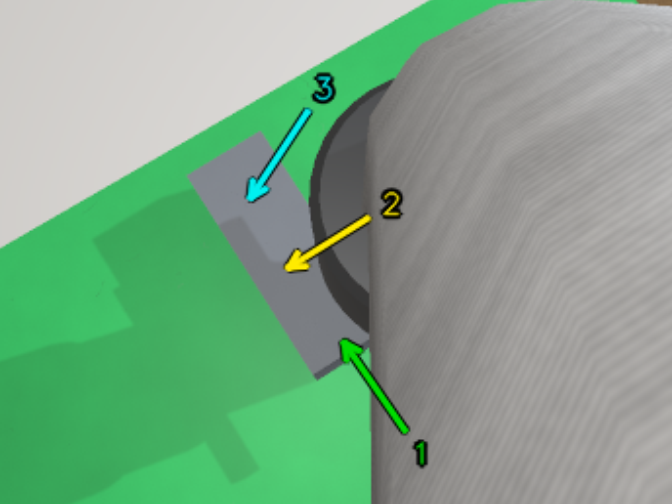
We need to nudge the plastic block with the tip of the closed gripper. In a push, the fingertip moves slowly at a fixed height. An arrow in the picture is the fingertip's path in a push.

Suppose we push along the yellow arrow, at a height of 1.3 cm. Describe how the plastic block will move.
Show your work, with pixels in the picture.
The push goes from (367, 218) to (288, 267).
In the picture, it goes mostly left.
The center of mass is at (290, 261). Projected to the push's height, it's at (291, 266).
The push's line passes through the center of mass.
Pushing left, through the center of mass, slides it with almost no turn.
Answer: It slides along with almost no turn.
